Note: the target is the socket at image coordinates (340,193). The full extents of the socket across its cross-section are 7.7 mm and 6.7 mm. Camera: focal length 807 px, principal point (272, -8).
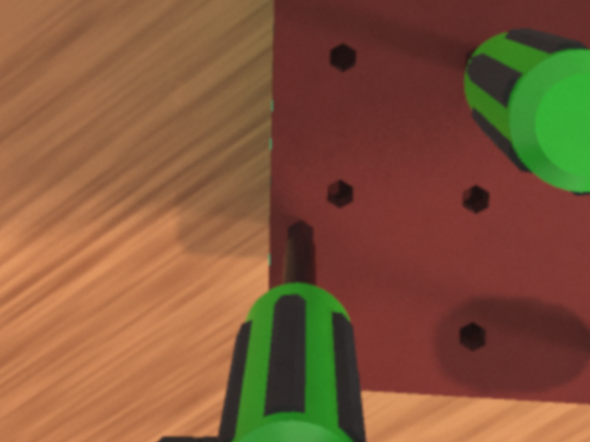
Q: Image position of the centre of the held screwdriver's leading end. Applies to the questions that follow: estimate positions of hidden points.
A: (300, 233)
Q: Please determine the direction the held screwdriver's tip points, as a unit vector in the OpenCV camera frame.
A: [0.05, -0.07, 1.00]
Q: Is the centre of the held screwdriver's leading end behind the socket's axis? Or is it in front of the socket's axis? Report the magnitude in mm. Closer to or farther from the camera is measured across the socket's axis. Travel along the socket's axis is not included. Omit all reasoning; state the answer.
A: behind, 10.2 mm
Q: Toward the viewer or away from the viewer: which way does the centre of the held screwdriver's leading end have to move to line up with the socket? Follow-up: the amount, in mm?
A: toward, 10.2 mm
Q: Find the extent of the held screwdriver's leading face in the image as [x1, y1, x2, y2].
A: [289, 222, 311, 245]
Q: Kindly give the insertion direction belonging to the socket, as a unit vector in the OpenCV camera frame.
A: [0.08, -0.02, 1.00]
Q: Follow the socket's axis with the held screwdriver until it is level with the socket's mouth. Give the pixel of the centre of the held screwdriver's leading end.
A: (301, 229)
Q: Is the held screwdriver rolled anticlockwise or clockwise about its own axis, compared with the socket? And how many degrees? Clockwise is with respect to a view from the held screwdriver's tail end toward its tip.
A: anticlockwise, 1°
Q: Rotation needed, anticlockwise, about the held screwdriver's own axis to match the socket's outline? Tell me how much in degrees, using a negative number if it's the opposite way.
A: -1
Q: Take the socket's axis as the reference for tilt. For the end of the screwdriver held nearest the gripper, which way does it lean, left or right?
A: right
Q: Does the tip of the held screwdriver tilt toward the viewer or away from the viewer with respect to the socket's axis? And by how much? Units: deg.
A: toward, 3°
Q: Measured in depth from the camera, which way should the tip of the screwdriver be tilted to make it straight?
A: Away from the camera
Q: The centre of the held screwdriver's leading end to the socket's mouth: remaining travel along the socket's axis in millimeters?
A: Can't tell exactly when looking along the axis: roughly 0 to 9 mm. A side view would help.
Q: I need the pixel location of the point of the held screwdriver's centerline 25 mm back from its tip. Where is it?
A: (299, 274)
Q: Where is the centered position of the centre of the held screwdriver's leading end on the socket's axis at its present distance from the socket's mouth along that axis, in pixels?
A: (340, 197)
